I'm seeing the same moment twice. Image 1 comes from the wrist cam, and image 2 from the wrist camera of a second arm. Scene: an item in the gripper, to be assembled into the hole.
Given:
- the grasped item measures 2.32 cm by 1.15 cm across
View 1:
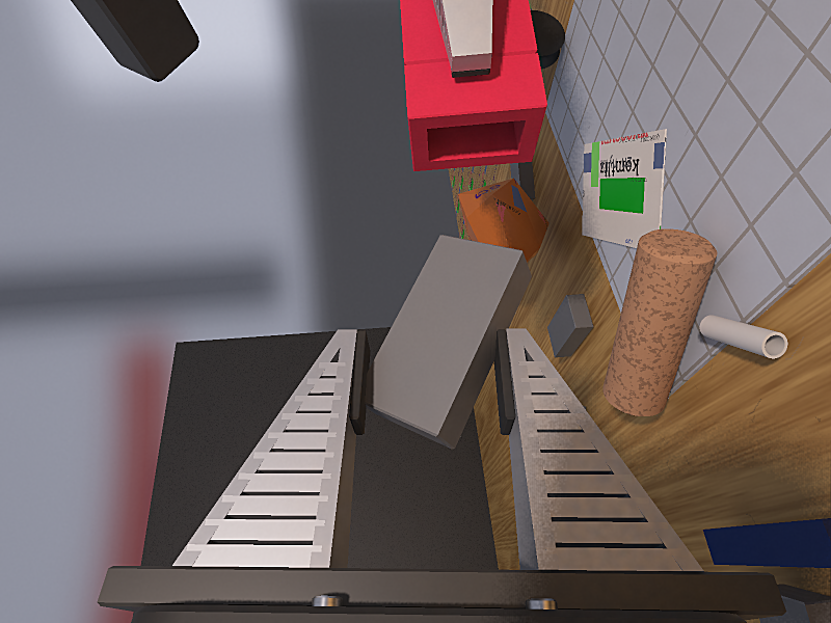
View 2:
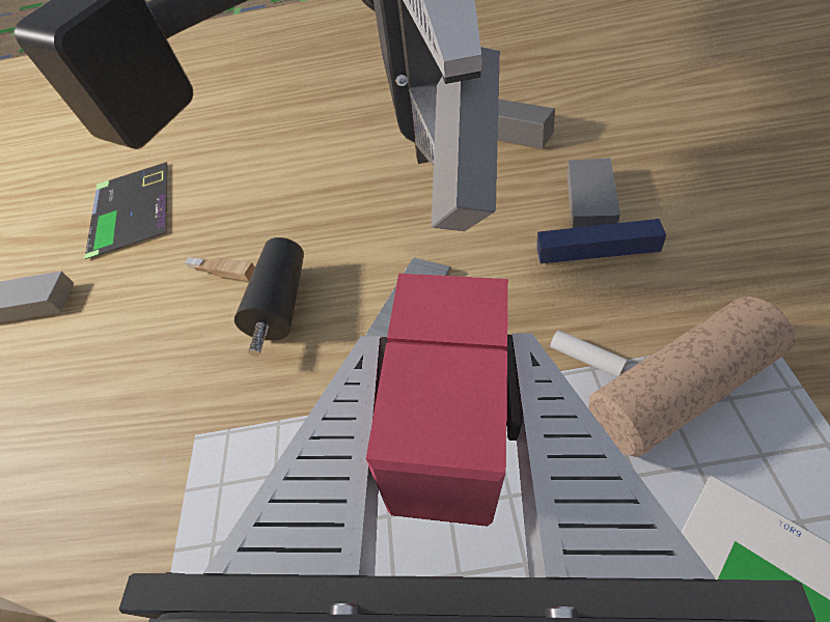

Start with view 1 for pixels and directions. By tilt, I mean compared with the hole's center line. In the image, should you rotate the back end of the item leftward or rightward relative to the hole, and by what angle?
Rightward, 29°

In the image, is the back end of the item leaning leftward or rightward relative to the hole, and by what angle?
Leftward, 29°

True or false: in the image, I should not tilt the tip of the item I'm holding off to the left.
False

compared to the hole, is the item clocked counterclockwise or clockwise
counterclockwise

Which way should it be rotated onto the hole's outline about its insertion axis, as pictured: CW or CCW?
CW

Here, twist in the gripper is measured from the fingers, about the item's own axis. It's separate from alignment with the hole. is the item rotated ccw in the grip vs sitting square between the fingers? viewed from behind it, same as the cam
yes
